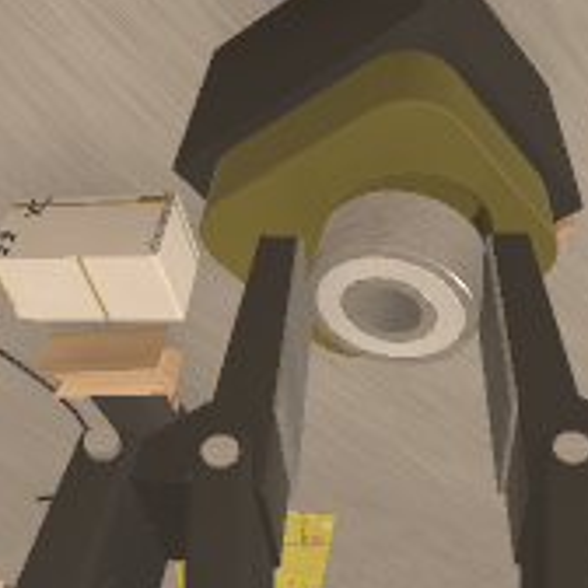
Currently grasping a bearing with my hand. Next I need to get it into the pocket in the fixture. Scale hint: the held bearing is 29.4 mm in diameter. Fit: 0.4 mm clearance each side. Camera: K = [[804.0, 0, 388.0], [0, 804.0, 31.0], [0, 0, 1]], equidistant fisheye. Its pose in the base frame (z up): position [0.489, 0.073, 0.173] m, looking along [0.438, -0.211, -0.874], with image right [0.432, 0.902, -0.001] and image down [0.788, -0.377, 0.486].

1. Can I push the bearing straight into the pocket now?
Not yet. Tilt the bearing's tail end 11.5 degrees right, pivoting on its leading end. Shift the bearing 1.0 mm right and 3.1 mm farther from the camera. Then guide it straight in.

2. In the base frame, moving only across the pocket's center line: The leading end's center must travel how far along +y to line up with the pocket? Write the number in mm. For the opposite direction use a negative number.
-0.3

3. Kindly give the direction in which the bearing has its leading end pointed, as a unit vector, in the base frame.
[0.09, 0.18, -0.98]

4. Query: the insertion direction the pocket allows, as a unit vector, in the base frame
[0.00, 0.00, -1.00]

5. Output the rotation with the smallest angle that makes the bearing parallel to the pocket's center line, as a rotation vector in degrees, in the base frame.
[-10, 5, 0]
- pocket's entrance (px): (409, 239)
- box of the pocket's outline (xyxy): [328, 177, 490, 293]
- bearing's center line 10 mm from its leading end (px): (393, 295)
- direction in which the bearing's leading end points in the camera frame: [0.20, -0.48, 0.86]
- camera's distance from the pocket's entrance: 15.0 cm
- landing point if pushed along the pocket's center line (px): (403, 227)
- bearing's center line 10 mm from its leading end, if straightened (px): (405, 296)
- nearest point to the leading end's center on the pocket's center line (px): (410, 266)
